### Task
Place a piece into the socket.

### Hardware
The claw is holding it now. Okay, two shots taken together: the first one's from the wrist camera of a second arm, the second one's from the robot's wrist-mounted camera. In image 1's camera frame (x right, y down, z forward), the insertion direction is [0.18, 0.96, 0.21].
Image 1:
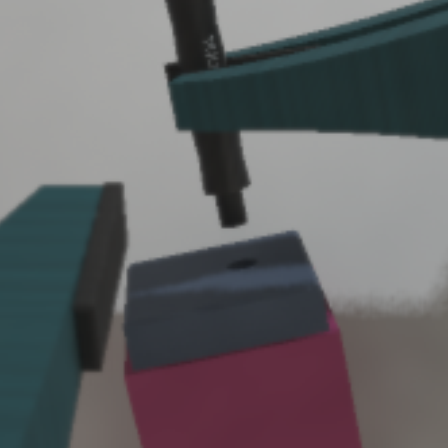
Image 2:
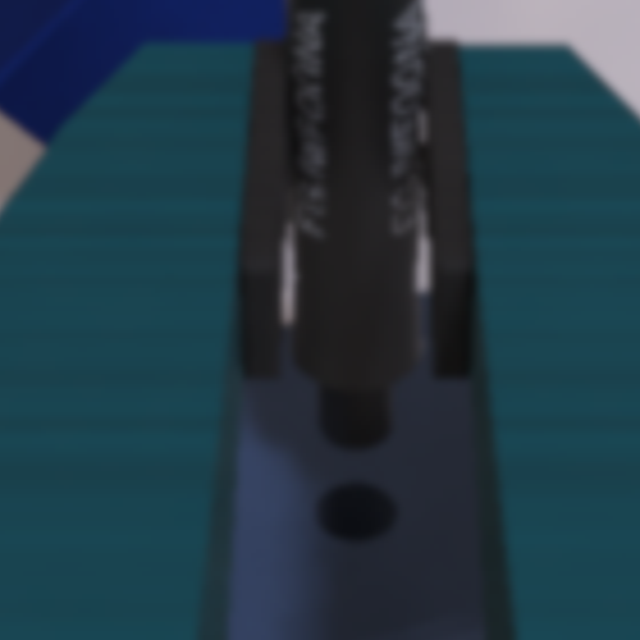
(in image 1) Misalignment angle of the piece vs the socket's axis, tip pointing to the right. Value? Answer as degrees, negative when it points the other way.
0

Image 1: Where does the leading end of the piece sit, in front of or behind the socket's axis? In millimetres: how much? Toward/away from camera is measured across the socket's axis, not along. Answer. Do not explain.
0 mm

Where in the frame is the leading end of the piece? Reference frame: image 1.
[234, 224]

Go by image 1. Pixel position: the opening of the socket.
[242, 264]

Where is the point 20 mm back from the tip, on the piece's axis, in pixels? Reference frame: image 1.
[214, 122]

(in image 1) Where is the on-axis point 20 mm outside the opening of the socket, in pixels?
[222, 164]

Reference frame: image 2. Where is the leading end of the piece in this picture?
[356, 426]

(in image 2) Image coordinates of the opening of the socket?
[356, 511]

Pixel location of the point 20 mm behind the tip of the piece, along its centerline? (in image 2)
[356, 196]

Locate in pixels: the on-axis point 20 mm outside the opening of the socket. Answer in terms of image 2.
[356, 293]

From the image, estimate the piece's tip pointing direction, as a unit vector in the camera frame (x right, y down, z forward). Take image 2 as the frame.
[0.00, 0.87, 0.49]

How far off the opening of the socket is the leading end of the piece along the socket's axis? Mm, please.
8 mm

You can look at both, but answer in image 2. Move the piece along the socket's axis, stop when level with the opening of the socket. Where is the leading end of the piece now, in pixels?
[356, 511]

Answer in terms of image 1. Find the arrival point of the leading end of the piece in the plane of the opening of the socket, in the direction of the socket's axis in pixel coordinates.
[242, 264]
